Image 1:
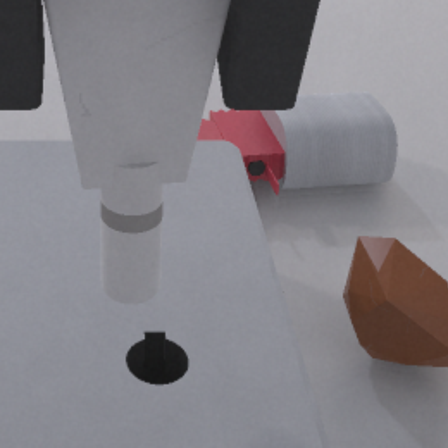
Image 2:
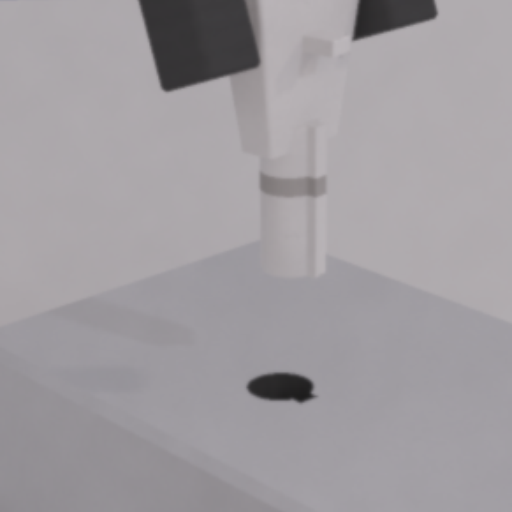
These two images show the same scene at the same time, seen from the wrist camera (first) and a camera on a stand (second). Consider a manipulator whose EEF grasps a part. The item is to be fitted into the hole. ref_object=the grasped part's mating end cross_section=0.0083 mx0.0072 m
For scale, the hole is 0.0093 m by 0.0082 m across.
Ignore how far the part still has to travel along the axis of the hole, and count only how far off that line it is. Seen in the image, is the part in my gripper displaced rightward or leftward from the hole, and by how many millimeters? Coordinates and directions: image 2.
Rightward, 1.4 mm
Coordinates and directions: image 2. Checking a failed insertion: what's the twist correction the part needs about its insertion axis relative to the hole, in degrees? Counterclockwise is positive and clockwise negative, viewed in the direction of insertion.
-7°
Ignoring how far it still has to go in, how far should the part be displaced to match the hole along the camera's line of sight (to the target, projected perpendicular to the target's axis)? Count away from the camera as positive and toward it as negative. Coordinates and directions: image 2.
-4.1 mm
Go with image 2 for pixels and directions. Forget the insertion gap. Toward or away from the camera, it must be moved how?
Toward the camera
